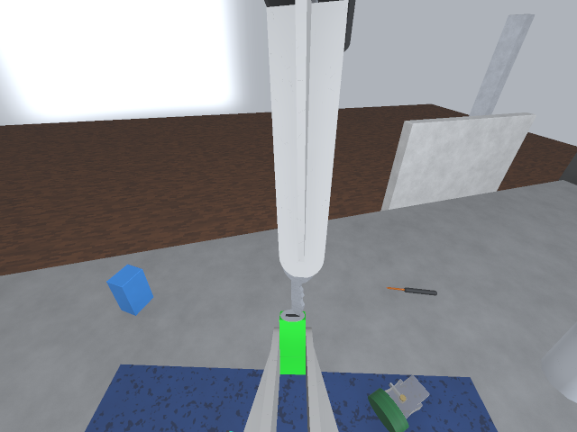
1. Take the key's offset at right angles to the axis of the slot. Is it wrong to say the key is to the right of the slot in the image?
No
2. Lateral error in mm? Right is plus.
3 mm
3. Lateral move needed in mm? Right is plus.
-3 mm
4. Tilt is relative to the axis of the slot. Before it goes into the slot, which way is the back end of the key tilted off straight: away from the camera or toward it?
The back end is tilted 9.6° toward the camera.
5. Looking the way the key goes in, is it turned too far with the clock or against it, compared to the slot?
With it
